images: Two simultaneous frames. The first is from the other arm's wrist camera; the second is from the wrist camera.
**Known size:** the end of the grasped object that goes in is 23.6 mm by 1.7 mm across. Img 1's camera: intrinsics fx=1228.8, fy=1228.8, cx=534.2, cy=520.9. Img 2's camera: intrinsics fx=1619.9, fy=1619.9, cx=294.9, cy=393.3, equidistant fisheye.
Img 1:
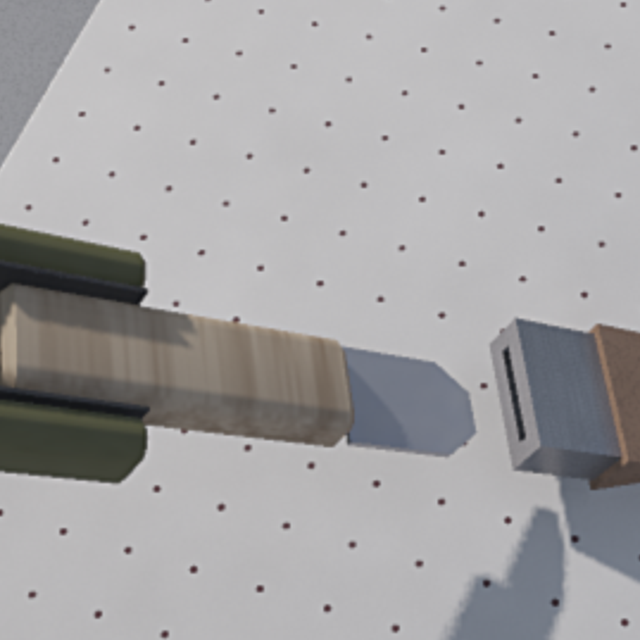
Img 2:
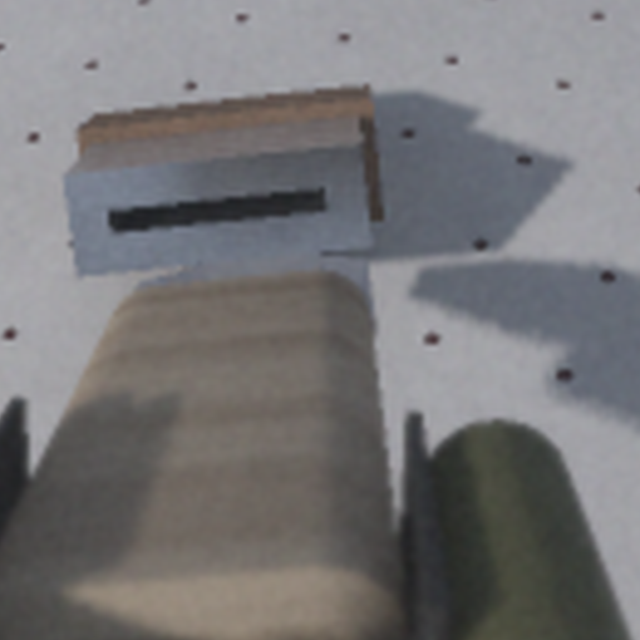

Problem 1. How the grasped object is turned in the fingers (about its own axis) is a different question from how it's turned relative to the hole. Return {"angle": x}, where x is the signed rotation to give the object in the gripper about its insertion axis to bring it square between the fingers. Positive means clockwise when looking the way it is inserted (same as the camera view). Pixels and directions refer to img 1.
{"angle": 8}

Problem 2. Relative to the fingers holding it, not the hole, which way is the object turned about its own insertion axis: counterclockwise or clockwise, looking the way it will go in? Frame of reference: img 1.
Counterclockwise

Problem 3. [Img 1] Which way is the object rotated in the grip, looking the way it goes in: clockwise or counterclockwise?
counterclockwise

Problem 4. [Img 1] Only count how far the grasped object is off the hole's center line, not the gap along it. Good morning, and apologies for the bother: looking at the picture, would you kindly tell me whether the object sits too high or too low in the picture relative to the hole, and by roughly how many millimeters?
Too low, by 6.0 mm

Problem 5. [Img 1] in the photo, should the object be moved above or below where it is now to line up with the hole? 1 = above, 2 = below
1

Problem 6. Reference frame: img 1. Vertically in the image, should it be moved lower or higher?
Higher

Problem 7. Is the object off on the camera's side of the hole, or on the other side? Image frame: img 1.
the other side

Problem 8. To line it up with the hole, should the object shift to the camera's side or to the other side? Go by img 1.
the camera's side

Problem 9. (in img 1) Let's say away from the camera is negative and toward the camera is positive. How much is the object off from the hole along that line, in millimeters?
-0.9 mm
